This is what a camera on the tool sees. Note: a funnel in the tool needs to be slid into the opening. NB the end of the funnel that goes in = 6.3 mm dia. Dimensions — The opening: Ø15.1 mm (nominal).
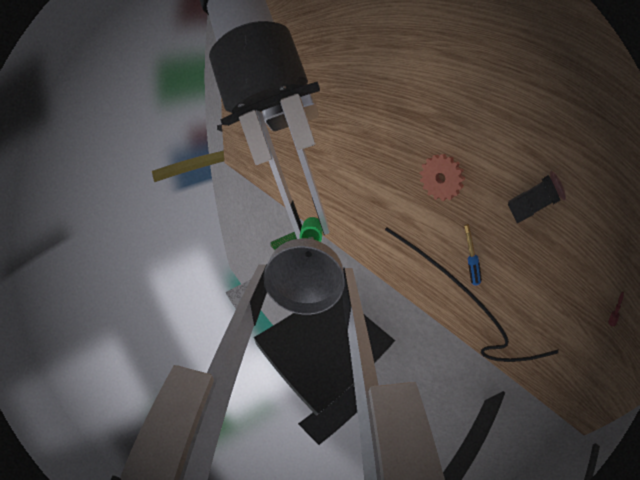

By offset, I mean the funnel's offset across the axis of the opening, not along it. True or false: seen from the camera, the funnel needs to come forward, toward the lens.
False
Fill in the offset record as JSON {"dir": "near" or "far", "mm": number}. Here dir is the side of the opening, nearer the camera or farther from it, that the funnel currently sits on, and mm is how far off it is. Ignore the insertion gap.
{"dir": "near", "mm": 2.0}
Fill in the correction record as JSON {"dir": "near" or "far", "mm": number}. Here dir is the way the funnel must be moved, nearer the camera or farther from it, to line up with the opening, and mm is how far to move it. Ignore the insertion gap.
{"dir": "far", "mm": 2.0}
